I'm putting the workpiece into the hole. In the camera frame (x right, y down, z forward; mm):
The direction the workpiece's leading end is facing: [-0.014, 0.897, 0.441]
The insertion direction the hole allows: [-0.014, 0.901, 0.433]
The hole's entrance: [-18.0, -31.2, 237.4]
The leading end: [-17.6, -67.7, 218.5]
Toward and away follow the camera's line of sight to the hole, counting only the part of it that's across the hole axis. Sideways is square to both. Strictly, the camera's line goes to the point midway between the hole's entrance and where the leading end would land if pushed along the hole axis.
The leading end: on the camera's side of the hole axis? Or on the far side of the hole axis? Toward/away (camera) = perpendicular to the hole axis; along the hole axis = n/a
Camera's side
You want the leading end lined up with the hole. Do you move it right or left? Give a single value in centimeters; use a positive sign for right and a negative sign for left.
0.02
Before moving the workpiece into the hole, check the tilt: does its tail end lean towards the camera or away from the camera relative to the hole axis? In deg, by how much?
Towards, 1 degree
